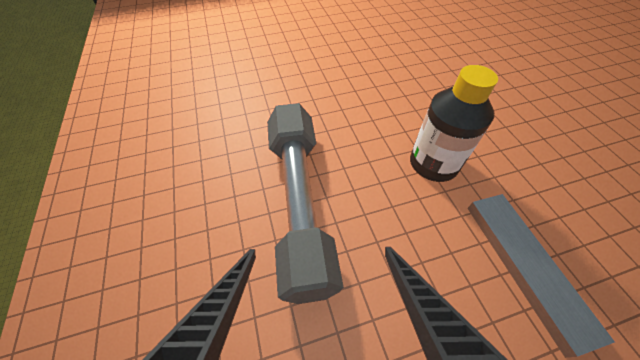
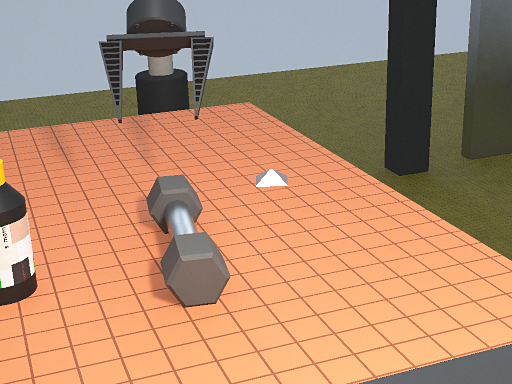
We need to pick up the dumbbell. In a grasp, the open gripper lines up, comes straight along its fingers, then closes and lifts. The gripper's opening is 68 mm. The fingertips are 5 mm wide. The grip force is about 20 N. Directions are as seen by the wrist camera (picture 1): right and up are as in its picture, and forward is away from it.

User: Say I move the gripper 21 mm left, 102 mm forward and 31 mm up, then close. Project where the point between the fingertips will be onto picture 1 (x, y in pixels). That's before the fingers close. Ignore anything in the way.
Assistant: (296, 187)

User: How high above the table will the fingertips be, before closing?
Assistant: 34 mm

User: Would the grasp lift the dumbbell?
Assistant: No
